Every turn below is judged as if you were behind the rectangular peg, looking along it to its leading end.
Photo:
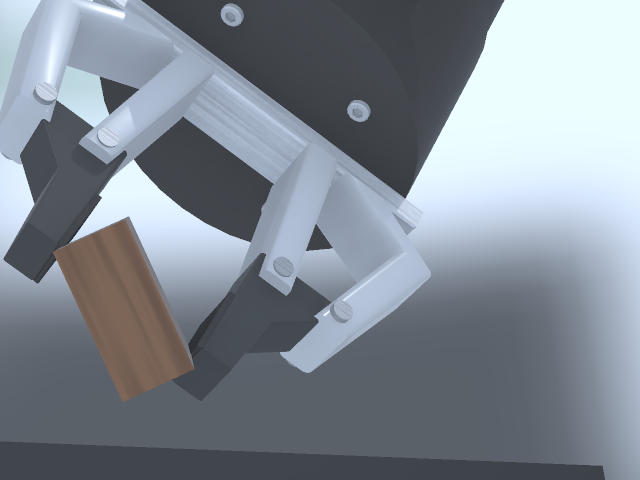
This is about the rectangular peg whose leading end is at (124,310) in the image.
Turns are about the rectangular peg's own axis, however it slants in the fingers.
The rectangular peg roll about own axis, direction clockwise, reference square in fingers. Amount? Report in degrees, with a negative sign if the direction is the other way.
-29
